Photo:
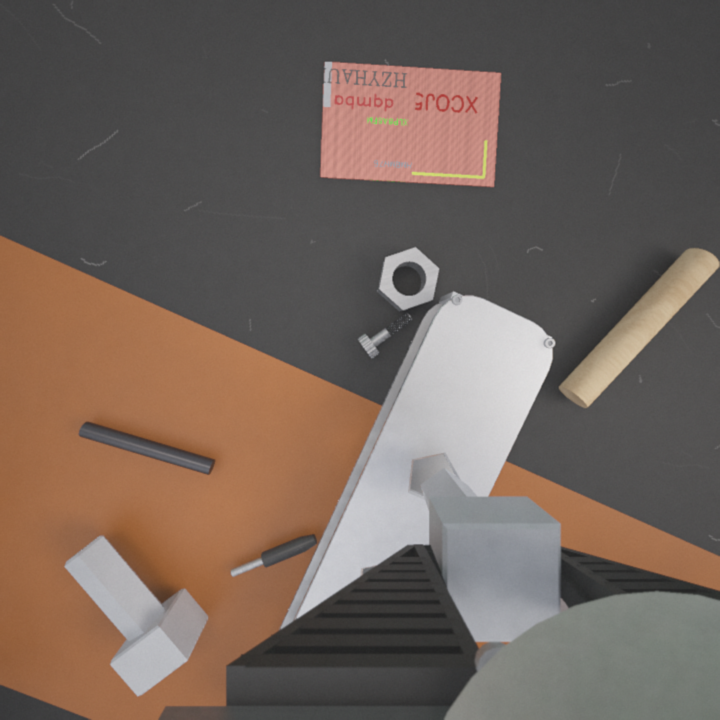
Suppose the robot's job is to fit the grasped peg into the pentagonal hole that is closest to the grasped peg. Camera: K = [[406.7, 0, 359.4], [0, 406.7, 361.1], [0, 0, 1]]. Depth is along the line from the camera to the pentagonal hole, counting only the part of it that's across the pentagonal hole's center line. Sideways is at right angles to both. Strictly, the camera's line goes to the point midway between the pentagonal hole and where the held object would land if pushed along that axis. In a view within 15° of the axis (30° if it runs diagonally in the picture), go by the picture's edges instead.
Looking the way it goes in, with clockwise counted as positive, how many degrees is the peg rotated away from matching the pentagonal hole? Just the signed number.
-24
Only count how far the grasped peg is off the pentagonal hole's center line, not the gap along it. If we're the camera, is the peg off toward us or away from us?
away from us
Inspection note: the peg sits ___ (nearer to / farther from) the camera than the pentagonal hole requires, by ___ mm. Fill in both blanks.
Farther from, 1 mm
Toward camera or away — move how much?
1 mm toward the camera.
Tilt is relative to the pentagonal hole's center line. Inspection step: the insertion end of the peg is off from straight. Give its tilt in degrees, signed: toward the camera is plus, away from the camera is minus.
-4°
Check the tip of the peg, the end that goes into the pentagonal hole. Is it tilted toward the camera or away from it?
Away from it
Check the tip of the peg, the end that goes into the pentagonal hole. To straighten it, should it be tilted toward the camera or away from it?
Toward the camera
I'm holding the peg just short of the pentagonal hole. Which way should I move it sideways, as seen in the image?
Left.
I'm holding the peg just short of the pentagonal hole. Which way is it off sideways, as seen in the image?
Right.
